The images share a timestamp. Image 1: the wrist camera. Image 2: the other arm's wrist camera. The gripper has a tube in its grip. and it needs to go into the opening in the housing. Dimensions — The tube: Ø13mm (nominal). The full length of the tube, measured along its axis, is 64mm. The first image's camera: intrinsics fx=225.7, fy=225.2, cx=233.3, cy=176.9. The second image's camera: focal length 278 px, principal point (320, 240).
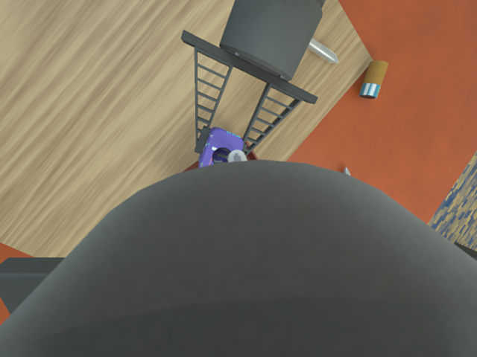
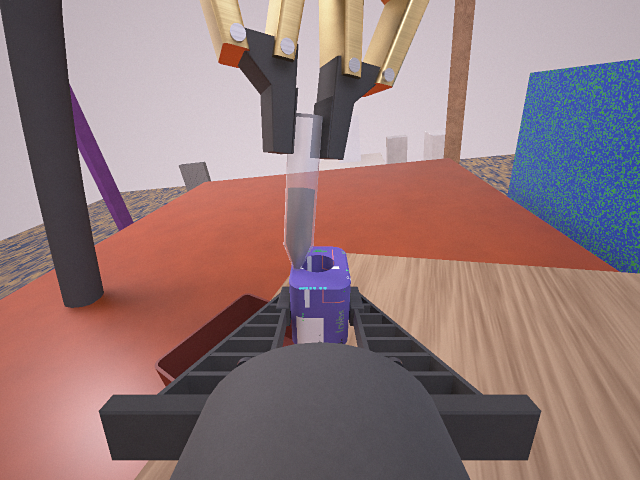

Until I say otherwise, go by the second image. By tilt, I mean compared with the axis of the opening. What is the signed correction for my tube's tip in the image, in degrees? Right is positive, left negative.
4.7°

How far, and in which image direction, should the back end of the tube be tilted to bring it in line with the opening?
4.7° to the left

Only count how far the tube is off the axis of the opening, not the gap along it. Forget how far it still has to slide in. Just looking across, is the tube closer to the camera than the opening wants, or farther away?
closer

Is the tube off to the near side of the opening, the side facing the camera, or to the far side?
near

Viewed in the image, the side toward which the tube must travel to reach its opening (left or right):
Right

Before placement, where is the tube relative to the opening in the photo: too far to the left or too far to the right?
It's too far to the left.

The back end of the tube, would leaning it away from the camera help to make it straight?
No

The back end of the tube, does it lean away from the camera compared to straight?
Yes

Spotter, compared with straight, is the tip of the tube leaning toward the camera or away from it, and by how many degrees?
Toward the camera, 6.9°
